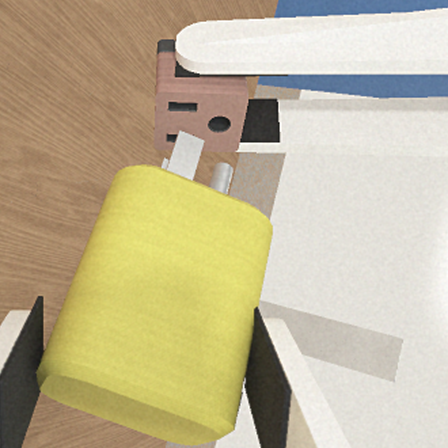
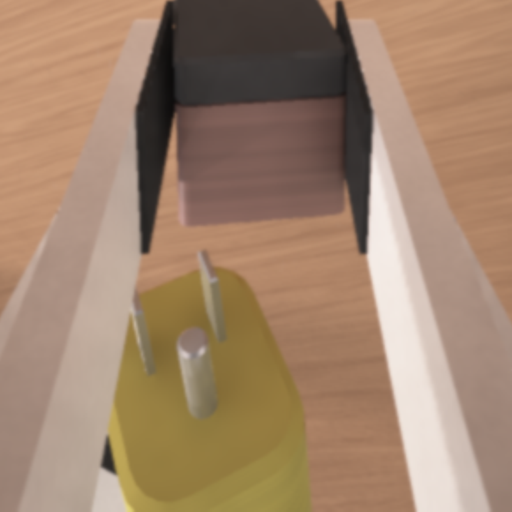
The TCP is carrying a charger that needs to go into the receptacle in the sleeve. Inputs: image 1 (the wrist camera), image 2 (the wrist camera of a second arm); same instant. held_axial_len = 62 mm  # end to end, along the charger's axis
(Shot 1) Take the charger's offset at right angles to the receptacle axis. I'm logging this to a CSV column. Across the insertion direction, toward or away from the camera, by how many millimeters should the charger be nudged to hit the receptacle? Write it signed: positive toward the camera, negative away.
-11.8
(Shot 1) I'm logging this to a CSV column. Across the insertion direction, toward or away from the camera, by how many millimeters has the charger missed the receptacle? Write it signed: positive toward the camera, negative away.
11.8
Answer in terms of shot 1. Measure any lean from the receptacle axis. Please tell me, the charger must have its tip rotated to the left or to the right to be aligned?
To the left.
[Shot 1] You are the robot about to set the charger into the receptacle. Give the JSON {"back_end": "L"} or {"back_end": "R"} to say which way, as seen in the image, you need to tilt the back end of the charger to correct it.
{"back_end": "R"}
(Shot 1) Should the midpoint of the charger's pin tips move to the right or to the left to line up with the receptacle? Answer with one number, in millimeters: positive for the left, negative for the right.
0.5
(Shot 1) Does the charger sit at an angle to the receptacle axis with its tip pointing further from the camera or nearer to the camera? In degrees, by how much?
Nearer, 4°
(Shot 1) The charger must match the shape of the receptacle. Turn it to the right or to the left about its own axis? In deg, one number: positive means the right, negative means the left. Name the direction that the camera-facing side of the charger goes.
-16
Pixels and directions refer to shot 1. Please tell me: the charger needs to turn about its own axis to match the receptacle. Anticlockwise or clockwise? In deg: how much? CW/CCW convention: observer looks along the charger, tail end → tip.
Anticlockwise, 16°
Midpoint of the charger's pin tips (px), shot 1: (202, 158)
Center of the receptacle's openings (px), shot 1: (199, 123)
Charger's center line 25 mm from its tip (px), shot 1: (176, 244)
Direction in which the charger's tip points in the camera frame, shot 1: [0.27, -0.81, 0.52]
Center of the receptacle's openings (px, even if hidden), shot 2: (253, 166)
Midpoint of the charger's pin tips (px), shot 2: (180, 307)
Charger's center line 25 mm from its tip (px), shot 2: (197, 401)
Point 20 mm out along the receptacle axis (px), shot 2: (254, 282)
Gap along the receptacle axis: 23.9 mm
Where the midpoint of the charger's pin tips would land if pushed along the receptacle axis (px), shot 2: (176, 169)
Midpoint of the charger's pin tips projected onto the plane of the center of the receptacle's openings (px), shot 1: (199, 92)
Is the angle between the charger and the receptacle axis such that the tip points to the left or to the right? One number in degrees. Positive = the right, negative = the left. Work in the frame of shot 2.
-5
